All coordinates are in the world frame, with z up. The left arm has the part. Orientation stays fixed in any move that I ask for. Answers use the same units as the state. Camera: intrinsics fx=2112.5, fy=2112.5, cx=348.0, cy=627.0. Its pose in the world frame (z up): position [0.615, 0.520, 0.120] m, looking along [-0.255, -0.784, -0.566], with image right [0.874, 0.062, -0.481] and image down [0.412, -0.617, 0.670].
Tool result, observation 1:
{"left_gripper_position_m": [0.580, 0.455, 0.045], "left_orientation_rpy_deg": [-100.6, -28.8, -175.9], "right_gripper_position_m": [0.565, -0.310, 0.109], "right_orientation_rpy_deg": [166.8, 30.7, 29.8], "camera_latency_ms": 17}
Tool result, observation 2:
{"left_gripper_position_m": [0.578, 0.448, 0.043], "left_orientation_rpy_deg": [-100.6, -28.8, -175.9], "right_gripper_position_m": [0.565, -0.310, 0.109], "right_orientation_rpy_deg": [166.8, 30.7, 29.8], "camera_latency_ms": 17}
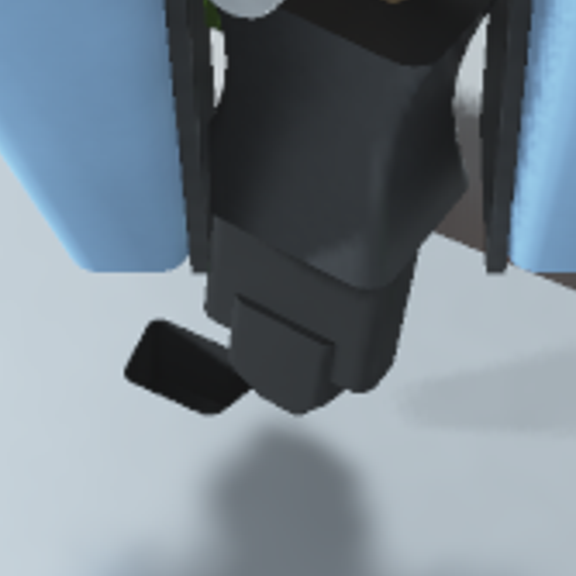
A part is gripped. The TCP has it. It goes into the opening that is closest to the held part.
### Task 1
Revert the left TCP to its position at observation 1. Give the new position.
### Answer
[0.580, 0.455, 0.045]
